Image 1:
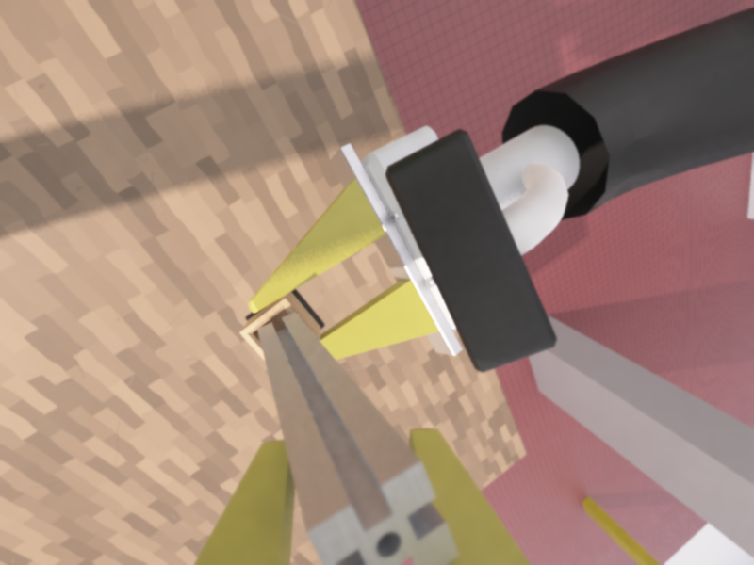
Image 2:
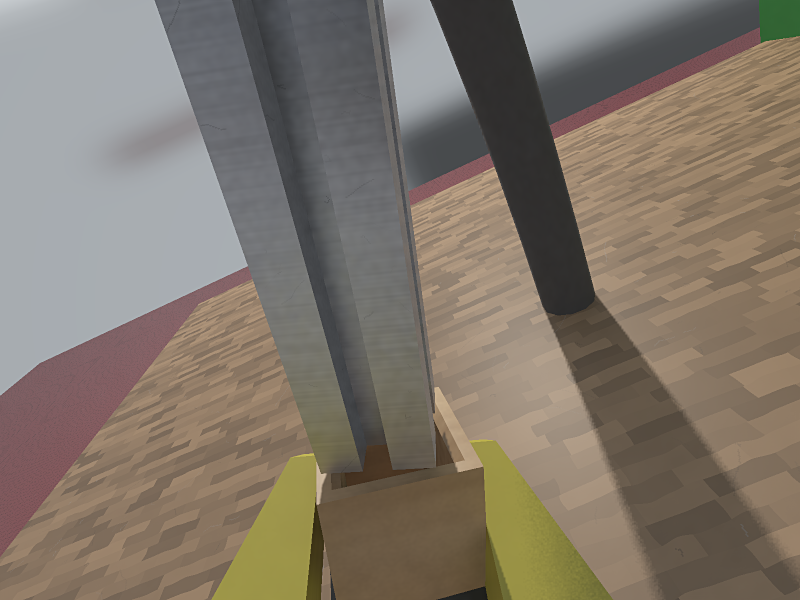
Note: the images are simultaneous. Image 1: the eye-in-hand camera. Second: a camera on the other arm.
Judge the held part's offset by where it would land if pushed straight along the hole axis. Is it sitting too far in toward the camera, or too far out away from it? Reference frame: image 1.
Too far in toward the camera
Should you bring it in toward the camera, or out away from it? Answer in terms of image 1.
Out away from it
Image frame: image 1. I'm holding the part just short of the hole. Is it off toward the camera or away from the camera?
It's off toward the camera.
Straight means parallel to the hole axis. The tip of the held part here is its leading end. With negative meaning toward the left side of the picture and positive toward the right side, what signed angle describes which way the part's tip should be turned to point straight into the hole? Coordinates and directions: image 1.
+10°
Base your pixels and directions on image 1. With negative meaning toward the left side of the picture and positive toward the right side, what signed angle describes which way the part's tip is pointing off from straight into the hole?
-10°
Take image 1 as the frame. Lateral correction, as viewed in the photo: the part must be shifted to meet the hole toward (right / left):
Left
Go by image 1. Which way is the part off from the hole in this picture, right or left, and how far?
Right, 1.5 mm
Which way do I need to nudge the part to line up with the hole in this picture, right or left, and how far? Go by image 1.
Left, 1.5 mm
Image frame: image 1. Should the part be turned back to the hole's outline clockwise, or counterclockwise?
counterclockwise
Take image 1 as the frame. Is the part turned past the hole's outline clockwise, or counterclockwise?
clockwise
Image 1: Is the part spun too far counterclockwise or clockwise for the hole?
Clockwise
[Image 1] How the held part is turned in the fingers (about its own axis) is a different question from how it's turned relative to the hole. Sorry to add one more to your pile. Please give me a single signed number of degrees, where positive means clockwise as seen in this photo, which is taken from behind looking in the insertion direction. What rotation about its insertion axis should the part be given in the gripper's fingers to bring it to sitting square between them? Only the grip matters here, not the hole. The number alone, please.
20
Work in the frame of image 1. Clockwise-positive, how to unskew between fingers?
+20°
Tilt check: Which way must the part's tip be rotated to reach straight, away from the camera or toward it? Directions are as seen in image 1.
The tip must be rotated 6° toward the camera.
